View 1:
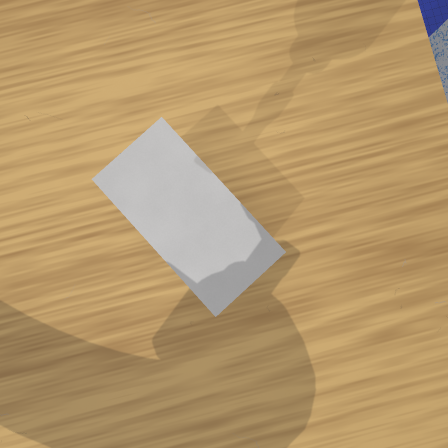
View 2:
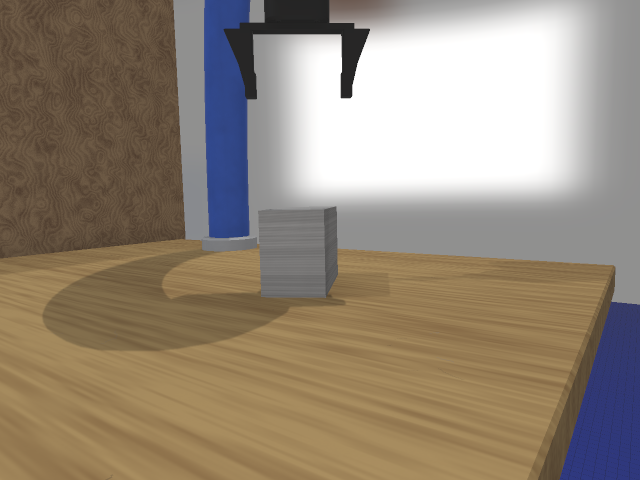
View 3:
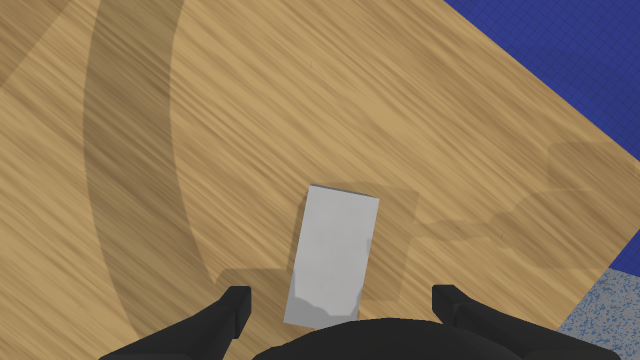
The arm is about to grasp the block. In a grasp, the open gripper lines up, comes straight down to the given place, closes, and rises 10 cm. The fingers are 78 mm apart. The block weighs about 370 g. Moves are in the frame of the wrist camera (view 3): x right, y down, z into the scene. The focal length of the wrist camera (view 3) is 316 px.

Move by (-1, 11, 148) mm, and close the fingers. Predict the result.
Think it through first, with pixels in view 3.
Open fingertips: (286, 250) and (373, 249)
Their height above the table: 26 mm
Way in: clear.
The fingers overlap it by 46 mm from their tips.
Width at the pads: 56 mm
Once gripped, the pads press on it about 10° from head-on.
Weight: about 370 g
Center of mass: (329, 249), 3 mm horizontally from the middle of where it's gripped
The pads can hold that.
Answer: It's held firmly, and lifts cleanly.
